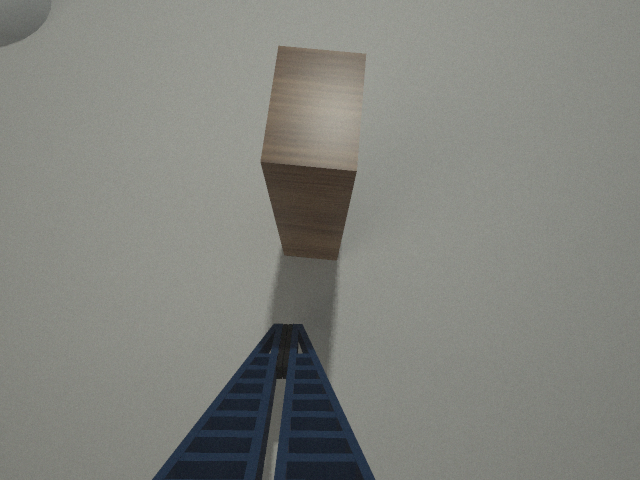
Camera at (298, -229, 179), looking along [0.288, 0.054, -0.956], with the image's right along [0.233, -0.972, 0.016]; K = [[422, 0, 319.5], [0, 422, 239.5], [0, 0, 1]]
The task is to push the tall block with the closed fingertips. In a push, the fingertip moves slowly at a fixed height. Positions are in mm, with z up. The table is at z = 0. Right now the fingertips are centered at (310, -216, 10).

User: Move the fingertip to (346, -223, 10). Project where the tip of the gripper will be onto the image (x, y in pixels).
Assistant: (328, 247)

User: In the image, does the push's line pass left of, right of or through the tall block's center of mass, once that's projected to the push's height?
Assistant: Right of it

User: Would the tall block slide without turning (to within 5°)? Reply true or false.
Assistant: false

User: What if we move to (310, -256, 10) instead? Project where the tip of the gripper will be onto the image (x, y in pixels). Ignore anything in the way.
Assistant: (389, 354)

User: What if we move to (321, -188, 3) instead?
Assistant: (232, 289)
